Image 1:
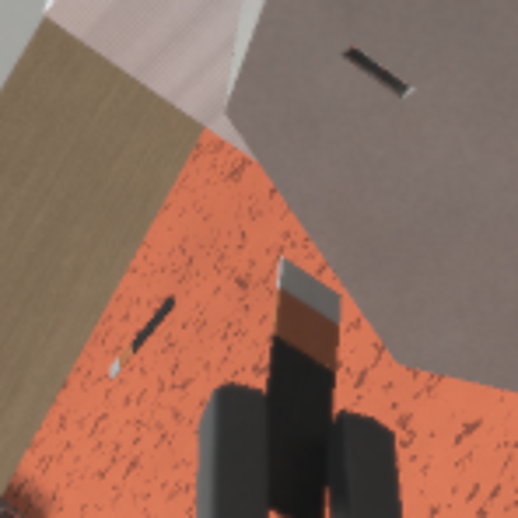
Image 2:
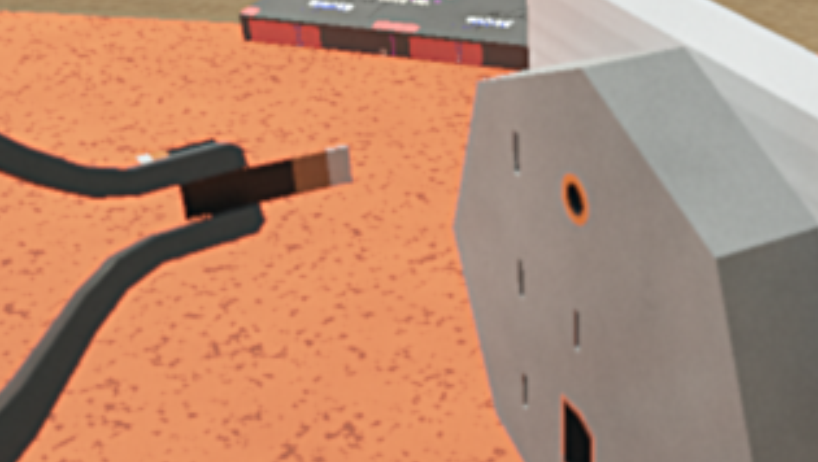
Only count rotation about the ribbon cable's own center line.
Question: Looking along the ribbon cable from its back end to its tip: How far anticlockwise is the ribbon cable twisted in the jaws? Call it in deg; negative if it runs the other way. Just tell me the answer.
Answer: -21
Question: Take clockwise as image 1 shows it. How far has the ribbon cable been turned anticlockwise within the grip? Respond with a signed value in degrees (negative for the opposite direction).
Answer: -21
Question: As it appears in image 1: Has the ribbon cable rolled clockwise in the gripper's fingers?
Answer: yes
